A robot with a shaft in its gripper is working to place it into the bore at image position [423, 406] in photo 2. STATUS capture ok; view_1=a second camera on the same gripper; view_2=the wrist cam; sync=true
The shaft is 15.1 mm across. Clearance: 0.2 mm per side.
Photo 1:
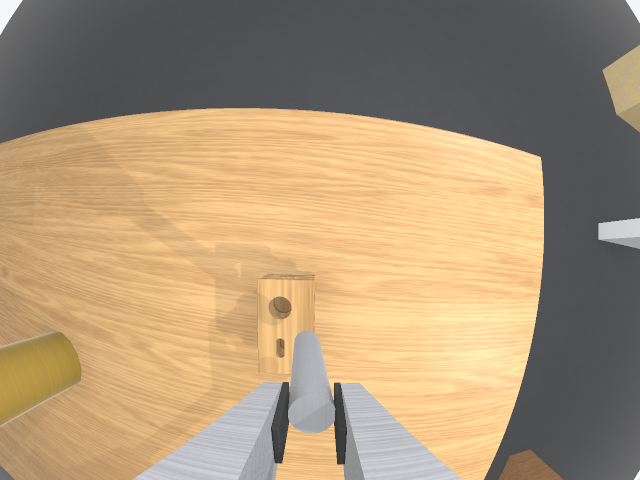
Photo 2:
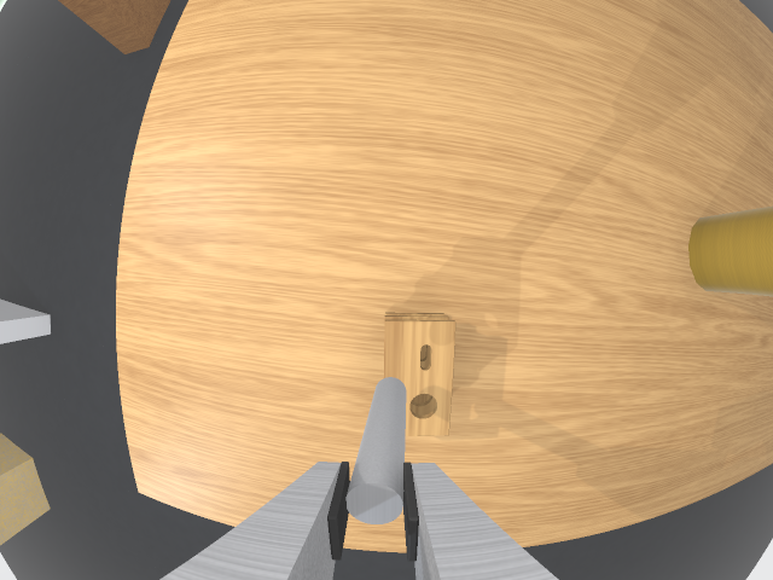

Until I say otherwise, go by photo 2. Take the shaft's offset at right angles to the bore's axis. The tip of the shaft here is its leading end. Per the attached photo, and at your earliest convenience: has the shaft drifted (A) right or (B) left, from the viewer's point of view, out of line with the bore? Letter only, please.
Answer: B
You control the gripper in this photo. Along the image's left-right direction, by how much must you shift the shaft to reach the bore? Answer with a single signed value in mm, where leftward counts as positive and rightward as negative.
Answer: -15.5 mm
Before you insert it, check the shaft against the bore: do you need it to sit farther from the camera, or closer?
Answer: Farther
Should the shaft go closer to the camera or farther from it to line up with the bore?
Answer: Farther
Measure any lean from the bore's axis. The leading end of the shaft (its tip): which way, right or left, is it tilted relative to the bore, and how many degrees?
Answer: Right, 3.9°
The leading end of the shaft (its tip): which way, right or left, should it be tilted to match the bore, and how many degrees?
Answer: Left, 3.9°
